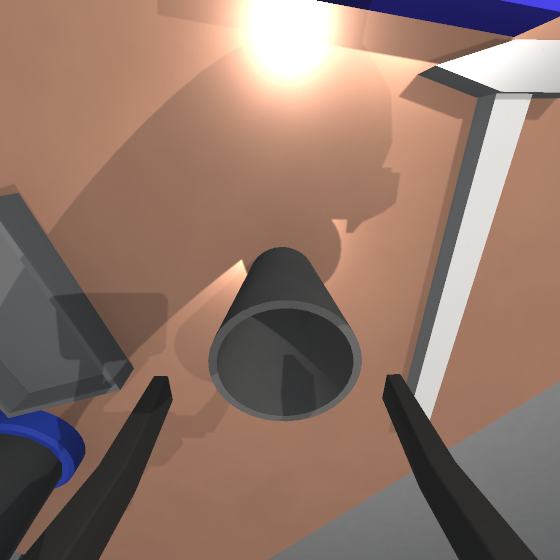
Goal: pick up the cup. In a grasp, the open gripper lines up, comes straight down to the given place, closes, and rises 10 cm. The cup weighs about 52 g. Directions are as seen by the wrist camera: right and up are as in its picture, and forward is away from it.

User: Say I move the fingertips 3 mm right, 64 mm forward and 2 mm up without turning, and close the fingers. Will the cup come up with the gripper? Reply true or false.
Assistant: true

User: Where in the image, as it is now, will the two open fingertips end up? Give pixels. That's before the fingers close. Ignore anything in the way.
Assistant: [219, 341] and [348, 340]
